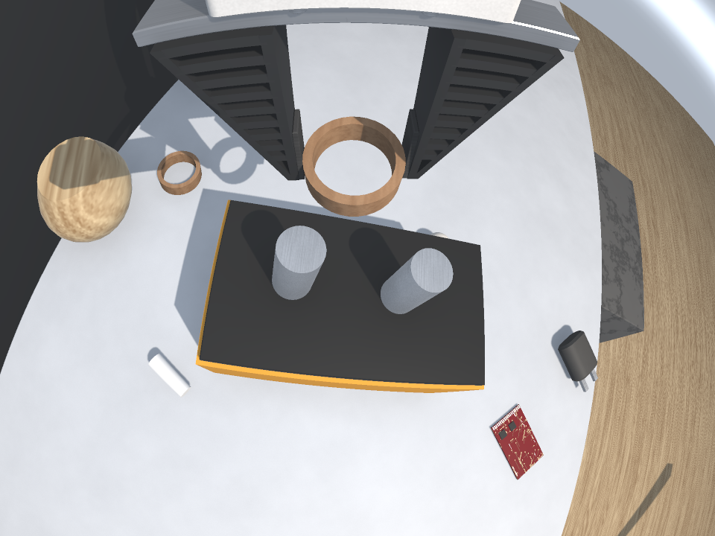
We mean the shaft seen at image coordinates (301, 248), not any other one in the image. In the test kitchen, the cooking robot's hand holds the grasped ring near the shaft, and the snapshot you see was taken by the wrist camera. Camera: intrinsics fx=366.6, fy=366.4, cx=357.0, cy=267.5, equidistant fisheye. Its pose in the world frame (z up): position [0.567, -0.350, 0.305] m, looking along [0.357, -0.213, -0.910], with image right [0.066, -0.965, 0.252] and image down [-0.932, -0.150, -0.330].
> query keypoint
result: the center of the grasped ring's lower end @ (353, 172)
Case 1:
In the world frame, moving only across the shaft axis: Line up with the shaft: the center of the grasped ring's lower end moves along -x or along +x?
-x
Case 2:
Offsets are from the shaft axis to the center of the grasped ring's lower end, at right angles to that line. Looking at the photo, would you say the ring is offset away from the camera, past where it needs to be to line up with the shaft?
Yes
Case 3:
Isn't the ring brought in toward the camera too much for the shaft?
No
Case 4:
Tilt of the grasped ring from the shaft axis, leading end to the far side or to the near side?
Far side
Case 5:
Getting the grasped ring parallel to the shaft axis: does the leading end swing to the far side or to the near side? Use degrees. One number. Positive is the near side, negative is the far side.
+10
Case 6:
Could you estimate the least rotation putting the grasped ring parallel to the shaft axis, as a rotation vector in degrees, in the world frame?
[11, 8, 0]
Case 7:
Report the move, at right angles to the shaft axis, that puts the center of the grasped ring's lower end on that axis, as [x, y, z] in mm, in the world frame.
[-27.8, 16.1, 0.0]
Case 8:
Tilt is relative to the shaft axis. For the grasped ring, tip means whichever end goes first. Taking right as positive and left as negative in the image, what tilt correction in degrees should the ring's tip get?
-9°
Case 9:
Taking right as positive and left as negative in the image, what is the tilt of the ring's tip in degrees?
9°
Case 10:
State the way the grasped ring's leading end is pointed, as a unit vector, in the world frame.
[0.14, -0.20, -0.97]
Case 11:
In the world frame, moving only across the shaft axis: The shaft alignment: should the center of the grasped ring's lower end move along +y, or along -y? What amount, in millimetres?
+y, 16 mm
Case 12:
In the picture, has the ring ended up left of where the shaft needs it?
No
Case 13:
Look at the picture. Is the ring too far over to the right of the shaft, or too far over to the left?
right
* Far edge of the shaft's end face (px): (309, 227)
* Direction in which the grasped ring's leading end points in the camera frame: [-0.05, 0.22, 0.97]
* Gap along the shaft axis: 30 mm
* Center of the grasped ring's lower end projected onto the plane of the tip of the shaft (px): (339, 204)
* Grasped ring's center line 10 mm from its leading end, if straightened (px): (358, 159)
